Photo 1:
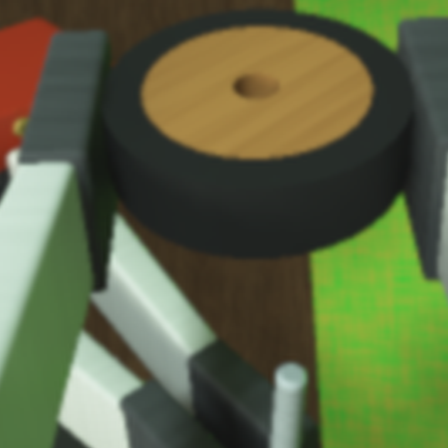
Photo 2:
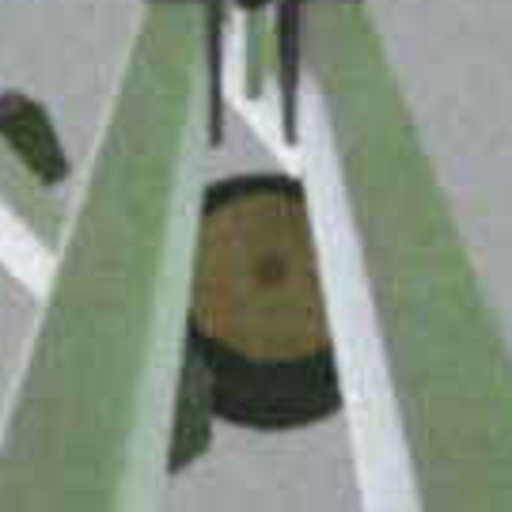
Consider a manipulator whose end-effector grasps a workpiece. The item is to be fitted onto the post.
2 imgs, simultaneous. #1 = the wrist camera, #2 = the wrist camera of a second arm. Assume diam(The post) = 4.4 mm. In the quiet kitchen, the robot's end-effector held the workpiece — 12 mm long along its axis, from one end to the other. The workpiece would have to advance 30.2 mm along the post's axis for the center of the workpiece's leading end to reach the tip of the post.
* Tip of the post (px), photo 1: (292, 373)
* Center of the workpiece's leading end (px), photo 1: (258, 157)
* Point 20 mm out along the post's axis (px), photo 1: (301, 273)
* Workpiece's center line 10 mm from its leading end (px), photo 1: (256, 98)
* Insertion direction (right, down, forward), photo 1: [-0.02, 0.84, 0.54]
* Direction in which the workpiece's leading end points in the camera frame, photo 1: [0.05, 0.84, 0.54]
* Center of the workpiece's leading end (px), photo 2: (270, 271)
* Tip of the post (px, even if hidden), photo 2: (251, 93)
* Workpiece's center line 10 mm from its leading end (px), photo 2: (267, 304)
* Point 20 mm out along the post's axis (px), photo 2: (252, 169)
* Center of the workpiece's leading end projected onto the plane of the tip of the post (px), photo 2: (271, 163)
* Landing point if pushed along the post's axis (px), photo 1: (250, 310)
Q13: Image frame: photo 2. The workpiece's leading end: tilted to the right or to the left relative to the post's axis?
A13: Right
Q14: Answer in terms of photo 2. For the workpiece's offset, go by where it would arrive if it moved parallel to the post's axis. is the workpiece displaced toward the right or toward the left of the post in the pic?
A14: toward the right
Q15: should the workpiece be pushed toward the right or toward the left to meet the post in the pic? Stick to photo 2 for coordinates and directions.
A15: toward the left
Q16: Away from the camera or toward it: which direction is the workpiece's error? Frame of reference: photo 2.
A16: Toward the camera.
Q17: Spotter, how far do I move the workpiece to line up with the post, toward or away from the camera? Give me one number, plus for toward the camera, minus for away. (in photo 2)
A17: -13 mm
